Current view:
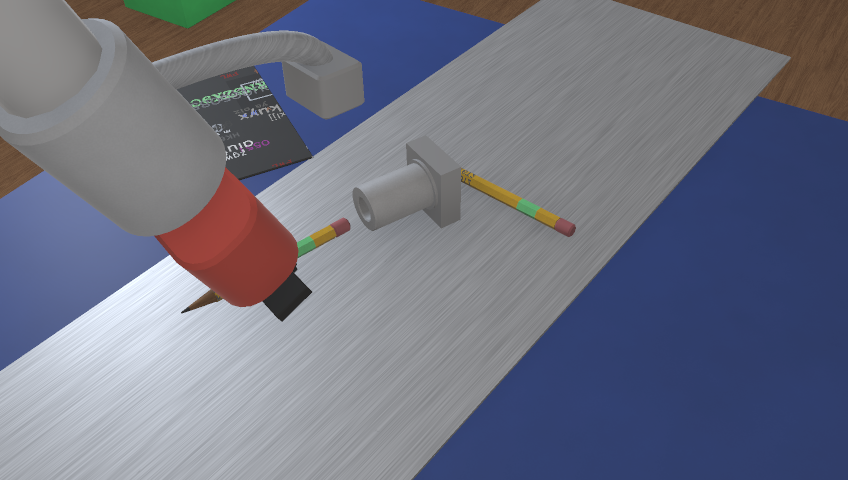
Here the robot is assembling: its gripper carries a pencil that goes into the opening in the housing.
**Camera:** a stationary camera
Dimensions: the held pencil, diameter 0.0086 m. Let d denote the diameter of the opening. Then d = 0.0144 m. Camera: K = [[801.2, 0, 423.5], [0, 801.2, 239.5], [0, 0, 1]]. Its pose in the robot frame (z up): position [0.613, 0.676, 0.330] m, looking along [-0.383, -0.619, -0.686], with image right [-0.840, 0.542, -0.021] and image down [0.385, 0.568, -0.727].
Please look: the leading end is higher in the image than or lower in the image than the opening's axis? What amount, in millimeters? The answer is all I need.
Lower, 3.9 mm
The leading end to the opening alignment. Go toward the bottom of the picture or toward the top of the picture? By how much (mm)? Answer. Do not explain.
Up, 3.9 mm
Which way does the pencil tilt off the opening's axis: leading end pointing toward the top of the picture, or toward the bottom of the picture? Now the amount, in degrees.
Up, 4.6 deg
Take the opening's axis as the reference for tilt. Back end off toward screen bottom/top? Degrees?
Toward screen bottom, 4.6°
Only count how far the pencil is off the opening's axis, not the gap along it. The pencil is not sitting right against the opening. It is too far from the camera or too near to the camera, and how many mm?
Too far from the camera, by 4.2 mm.
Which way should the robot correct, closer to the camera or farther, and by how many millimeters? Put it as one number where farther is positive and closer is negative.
-4.2 mm
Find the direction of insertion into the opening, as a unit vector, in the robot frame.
[-1.00, 0.00, 0.00]
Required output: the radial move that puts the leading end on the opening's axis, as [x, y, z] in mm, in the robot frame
[0.0, 0.3, 5.7]
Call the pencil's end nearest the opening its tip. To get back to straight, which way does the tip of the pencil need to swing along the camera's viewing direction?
Toward the camera
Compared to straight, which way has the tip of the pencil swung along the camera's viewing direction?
Away from the camera
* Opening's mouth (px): (363, 209)
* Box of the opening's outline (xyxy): [357, 197, 370, 220]
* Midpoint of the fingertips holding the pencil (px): (270, 271)
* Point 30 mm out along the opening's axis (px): (318, 228)
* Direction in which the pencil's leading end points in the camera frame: [0.77, -0.45, 0.45]
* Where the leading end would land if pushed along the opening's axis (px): (364, 216)
